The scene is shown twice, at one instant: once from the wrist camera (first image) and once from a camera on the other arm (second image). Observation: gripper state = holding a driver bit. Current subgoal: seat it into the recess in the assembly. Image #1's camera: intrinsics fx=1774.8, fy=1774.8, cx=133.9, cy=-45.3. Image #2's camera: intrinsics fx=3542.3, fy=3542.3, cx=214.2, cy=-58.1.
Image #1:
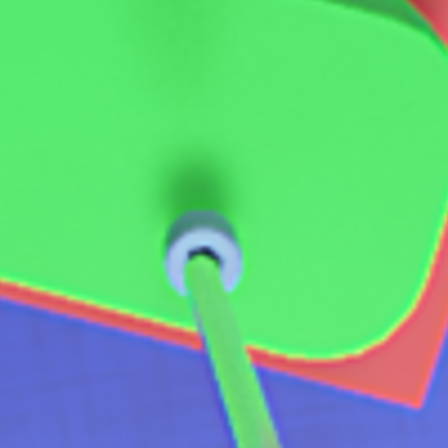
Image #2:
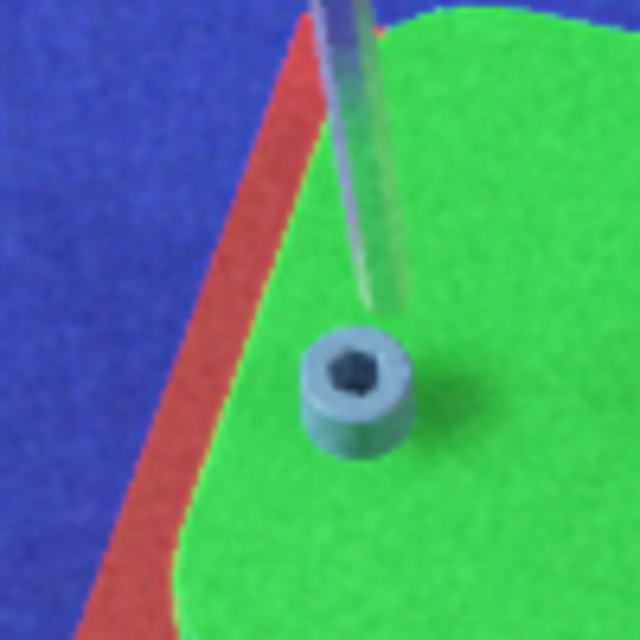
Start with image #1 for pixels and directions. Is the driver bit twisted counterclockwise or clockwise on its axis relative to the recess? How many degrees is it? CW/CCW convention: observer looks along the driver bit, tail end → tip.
Can't tell exactly from this view: somewhere between 1° counterclockwise and 30° counterclockwise. A closer look or another angle would help.

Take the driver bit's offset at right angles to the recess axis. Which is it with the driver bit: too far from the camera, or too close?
Too close to the camera, 2 mm.

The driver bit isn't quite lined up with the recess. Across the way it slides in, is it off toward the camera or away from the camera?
toward

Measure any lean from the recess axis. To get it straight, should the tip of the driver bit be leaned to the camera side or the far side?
Lean it 4° to the far side.

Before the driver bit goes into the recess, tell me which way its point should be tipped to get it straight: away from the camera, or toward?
Away

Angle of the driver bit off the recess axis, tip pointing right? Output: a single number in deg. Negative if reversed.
-5

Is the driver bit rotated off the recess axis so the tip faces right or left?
Left

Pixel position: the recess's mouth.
[203, 264]

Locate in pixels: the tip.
[199, 271]

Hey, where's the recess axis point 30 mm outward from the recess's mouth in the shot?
[218, 388]

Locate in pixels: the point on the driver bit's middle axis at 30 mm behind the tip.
[249, 426]

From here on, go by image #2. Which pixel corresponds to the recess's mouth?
[356, 370]

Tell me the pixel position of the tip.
[387, 296]

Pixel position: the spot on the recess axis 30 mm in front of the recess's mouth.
[348, 110]

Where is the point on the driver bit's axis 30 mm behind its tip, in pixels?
[349, 60]

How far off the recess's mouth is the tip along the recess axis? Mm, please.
8 mm

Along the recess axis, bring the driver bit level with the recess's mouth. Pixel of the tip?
[388, 360]

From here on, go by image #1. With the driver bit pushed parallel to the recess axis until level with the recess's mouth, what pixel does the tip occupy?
[196, 243]
